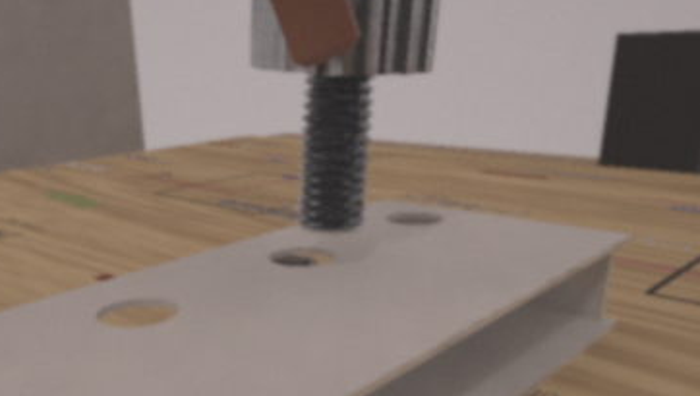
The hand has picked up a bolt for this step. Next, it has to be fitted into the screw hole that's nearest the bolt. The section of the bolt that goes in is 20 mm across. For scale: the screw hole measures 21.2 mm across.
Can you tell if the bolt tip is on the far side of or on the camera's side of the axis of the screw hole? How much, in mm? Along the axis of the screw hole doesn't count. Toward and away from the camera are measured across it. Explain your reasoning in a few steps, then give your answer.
Tip at (330, 225), screw hole at (301, 256)
Gap along the axis ≈ 12.3 mm
Pushed straight in, it lands at (330, 266)
Its miss has a component of 10.1 px towards the camera
Scale that way ≈ 0.95 px/mm
Offset = 10.1 / 0.95 = 10.6 mm
Answer: 10.6 mm to the camera's side

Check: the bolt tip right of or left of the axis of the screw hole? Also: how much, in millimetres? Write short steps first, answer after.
Tip at (330, 225), screw hole at (301, 256)
Gap along the axis ≈ 12.3 mm
Pushed straight in, it lands at (330, 266)
Its miss has a component of 28.7 px right
Scale that way ≈ 3.28 px/mm
Offset = 28.7 / 3.28 = 8.8 mm
Answer: 8.8 mm right

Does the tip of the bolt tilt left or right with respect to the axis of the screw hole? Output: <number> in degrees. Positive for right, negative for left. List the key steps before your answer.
Tip at (330, 225)
30 mm back along its center line: (337, 118)
If it were straight, that would be at (330, 118)
The difference has a component of 6.7 px right
At about 3.67 px/mm, that's 6.7 / 3.67 = 1.8 mm
Its top leans asin(1.8 / 30) = 3° that way, so its tip points left
Answer: -3

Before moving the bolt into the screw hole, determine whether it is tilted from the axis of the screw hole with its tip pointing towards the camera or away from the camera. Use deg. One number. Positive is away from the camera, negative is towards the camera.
1

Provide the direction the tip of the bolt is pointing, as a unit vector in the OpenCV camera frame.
[-0.02, 0.91, 0.41]

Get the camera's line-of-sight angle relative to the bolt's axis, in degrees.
75
